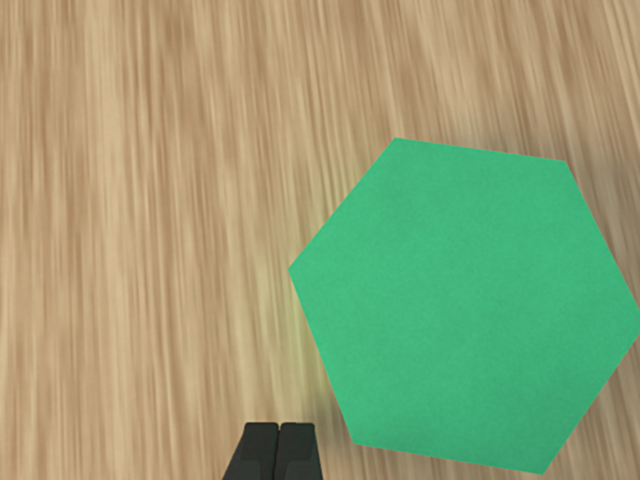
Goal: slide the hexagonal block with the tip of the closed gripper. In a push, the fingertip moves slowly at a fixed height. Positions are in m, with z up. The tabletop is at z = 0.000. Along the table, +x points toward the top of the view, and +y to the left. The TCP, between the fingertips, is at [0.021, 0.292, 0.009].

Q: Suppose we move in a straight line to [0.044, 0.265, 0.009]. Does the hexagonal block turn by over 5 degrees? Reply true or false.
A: false

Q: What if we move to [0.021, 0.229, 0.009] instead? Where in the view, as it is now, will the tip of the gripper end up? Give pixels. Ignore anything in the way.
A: [559, 441]
